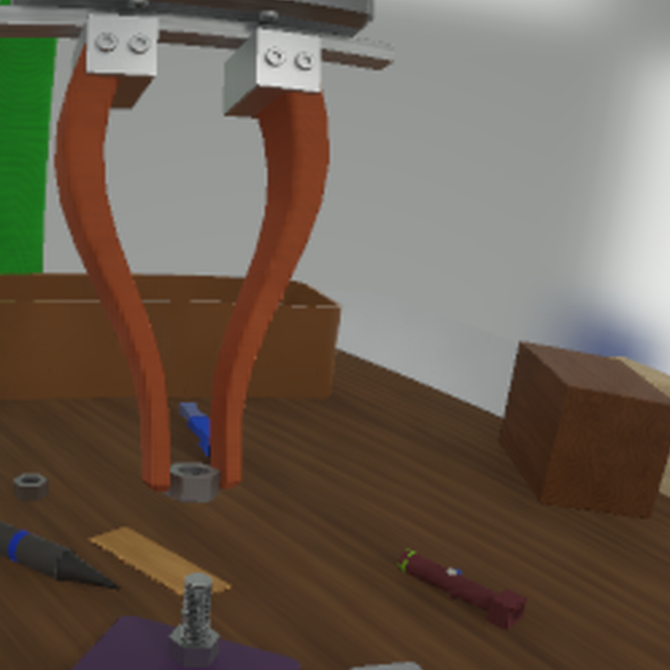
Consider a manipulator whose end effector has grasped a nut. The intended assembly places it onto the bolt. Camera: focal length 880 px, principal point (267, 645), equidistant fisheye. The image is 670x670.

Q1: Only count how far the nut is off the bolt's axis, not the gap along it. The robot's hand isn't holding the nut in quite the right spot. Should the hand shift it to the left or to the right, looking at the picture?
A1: It should shift it to the right.

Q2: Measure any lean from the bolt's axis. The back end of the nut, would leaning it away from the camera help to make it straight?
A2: No
